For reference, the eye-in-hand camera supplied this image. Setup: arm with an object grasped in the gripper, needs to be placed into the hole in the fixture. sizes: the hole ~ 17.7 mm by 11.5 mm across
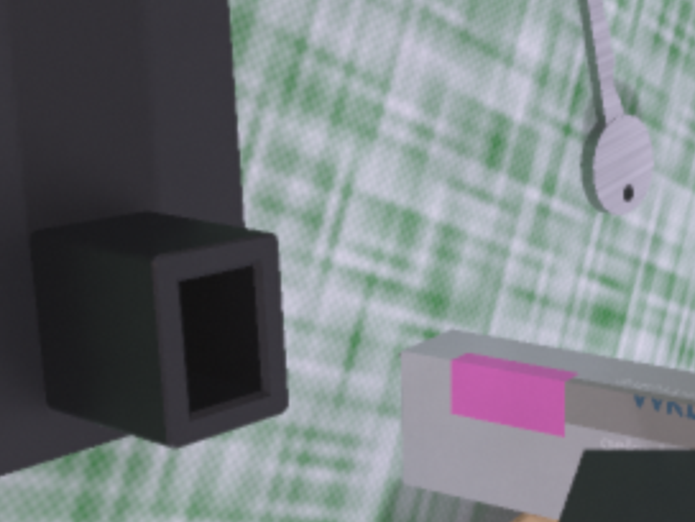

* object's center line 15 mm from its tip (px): [533, 426]
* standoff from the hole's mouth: 3.5 cm
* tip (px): [425, 404]
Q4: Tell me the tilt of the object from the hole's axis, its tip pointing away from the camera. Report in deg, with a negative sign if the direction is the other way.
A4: -10
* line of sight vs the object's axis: 57°
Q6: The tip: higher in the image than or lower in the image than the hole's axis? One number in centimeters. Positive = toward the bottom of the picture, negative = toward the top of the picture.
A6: 0.2
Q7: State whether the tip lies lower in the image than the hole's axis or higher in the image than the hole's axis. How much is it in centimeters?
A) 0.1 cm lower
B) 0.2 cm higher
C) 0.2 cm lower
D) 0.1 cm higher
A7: C
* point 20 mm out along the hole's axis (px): [329, 364]
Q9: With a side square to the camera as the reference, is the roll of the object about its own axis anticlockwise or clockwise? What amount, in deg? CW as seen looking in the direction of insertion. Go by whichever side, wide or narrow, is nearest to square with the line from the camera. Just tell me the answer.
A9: anticlockwise, 24°
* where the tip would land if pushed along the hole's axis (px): [236, 356]
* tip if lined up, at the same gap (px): [416, 385]
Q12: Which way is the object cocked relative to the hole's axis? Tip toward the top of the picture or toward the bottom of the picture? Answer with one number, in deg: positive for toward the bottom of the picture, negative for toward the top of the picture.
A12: 2
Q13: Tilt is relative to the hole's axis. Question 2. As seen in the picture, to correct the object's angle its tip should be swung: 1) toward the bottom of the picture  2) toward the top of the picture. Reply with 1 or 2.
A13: 2
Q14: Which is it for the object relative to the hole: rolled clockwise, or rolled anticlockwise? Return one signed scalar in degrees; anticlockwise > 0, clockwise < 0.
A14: 0
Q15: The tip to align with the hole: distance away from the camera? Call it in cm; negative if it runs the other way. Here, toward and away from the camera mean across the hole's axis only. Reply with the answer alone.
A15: -0.2
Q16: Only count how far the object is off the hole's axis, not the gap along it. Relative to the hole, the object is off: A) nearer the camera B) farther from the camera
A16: B
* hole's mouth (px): [226, 338]
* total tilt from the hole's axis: 10°
